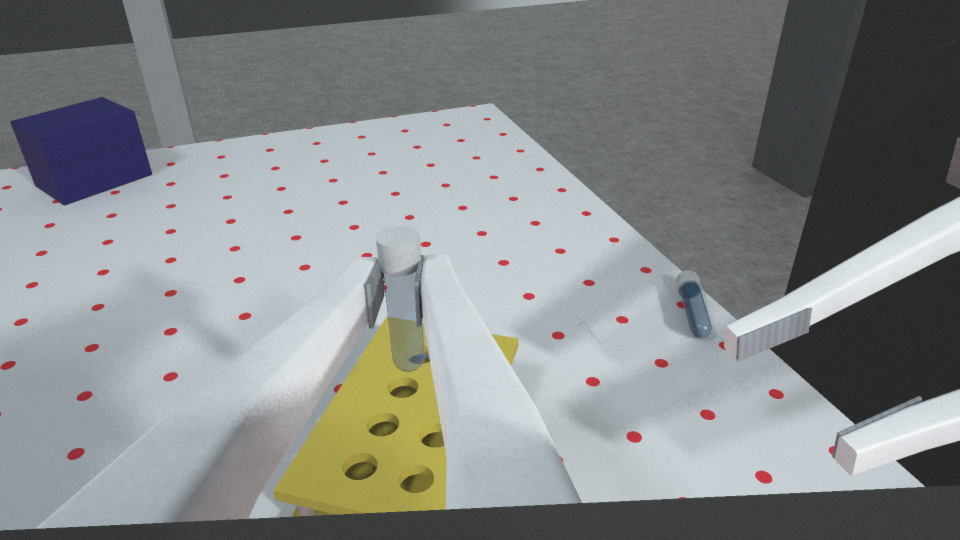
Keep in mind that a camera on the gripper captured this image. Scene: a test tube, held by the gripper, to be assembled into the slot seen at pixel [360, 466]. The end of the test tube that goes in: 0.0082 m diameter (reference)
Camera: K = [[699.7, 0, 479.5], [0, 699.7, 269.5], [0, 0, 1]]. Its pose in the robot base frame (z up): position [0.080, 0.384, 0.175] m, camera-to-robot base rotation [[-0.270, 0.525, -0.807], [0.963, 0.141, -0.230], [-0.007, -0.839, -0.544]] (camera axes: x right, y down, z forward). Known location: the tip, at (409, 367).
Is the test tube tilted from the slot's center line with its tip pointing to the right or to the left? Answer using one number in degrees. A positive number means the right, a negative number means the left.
0

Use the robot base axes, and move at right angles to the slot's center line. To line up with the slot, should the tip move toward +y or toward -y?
-y

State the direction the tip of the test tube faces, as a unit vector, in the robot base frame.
[0.02, 0.02, -1.00]

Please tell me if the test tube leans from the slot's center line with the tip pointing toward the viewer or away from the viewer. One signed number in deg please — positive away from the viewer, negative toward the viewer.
-1

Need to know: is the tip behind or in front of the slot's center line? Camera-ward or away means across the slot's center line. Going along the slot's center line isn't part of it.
In front

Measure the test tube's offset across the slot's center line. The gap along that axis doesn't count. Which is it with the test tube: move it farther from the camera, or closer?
Move it farther from the camera, 3.3 mm.

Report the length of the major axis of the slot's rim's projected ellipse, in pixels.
36

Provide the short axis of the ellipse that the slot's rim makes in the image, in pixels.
26

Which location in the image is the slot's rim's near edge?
(361, 479)

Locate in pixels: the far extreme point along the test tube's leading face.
(408, 363)

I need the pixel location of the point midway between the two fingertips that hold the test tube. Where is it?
(402, 275)

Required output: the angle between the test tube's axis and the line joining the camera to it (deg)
51

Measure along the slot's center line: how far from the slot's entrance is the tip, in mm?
36.5 mm

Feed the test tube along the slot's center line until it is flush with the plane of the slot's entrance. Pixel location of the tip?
(417, 466)

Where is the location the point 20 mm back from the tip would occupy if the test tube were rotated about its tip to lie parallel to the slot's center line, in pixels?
(404, 303)
